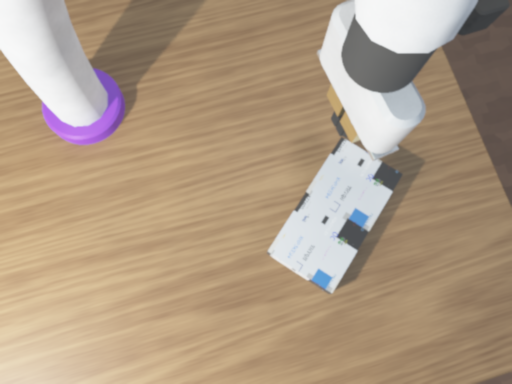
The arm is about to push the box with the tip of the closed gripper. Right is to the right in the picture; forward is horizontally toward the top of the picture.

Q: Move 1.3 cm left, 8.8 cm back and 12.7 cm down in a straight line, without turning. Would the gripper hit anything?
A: Yes
